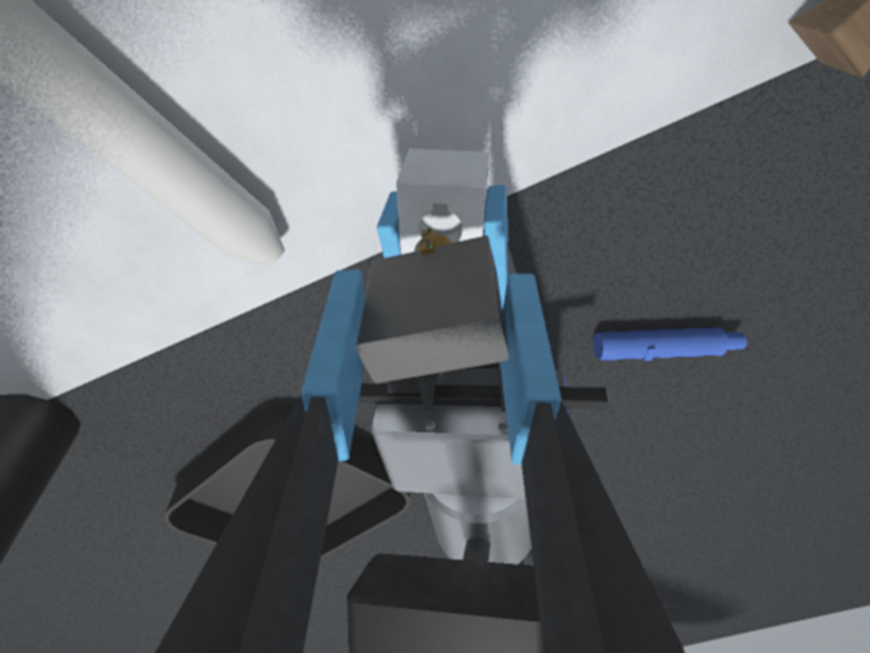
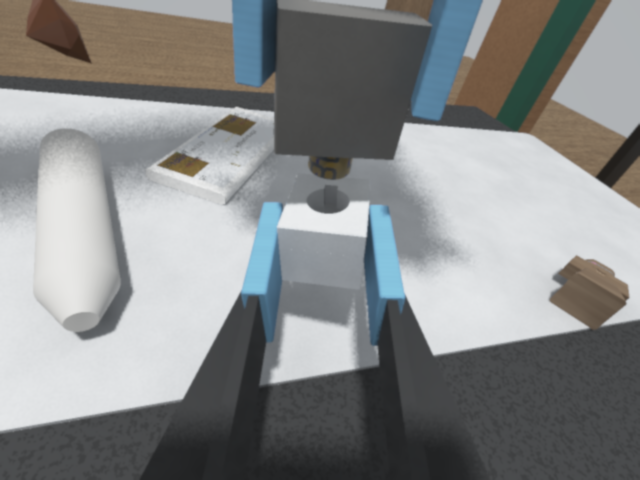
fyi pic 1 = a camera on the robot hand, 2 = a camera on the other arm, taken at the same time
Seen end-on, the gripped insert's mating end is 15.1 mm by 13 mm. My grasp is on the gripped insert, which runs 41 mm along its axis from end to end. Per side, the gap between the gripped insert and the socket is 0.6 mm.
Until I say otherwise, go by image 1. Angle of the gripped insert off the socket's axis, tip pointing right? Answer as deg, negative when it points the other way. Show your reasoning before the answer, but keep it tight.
Tip at [435, 251]
30 mm back along its center line: [433, 320]
If it were straight, that would be at [420, 319]
The difference has a component of 12.6 px right
At about 3.96 px/mm, that's 12.6 / 3.96 = 3.2 mm
Its rear end leans asin(3.2 / 30) = 6° that way, so its tip points left
Answer: -6

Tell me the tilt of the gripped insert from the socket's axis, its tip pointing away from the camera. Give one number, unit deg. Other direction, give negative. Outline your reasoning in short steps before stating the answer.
Tip at [435, 251]
30 mm back along its center line: [433, 320]
If it were straight, that would be at [420, 319]
The difference has a component of 2.2 px towards the camera
At about 2.86 px/mm, that's 2.2 / 2.86 = 0.8 mm
Its rear end leans asin(0.8 / 30) = 2° that way, so its tip points away from the camera
Answer: 2

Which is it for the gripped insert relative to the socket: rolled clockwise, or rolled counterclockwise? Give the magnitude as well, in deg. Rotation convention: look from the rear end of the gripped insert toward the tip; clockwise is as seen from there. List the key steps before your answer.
Across its tip, its midline runs from [416, 256] to [455, 247]
Matched to the socket, that would run from [415, 251] to [456, 251]
So it's rolled about 15° counterclockwise
Answer: counterclockwise, 15°
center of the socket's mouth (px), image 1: [440, 229]
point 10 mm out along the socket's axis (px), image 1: [436, 247]
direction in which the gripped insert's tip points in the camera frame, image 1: [0.02, -0.67, 0.74]
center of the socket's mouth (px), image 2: [328, 200]
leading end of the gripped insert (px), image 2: [329, 168]
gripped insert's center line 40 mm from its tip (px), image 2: [352, 17]
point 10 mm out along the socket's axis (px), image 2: [328, 174]
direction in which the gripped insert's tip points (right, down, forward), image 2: [-0.12, 0.74, 0.66]
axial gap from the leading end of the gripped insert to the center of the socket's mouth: 12.1 mm
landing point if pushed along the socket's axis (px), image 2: [328, 200]
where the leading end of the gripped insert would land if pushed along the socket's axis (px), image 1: [440, 229]
